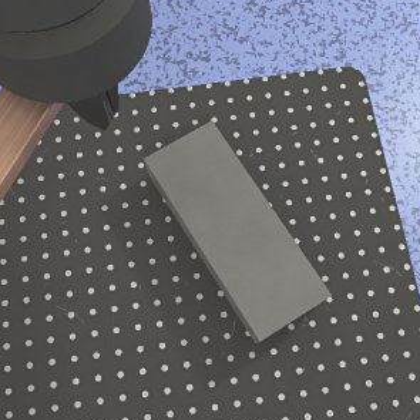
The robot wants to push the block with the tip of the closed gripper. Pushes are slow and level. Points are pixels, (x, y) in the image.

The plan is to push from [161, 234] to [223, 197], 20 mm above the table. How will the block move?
It slides, and turns clockwise by about 30° (seen from above).

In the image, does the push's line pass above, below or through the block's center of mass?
Above it

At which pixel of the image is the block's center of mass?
[233, 231]
